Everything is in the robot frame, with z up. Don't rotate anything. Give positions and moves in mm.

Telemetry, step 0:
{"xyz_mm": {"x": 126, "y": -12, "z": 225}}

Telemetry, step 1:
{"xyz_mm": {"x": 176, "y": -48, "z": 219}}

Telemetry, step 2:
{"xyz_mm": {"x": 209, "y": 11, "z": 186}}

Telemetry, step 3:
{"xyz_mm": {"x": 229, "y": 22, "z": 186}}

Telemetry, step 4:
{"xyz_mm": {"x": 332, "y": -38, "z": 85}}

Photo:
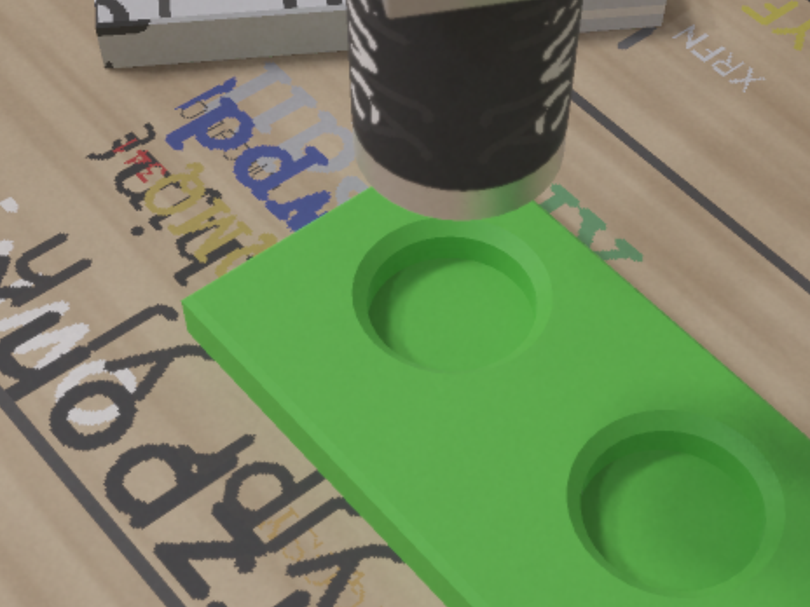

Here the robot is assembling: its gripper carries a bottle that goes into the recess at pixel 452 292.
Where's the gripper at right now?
{"x": 332, "y": -38, "z": 85}
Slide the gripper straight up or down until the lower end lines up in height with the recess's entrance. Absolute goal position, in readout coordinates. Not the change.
{"x": 332, "y": -38, "z": 42}
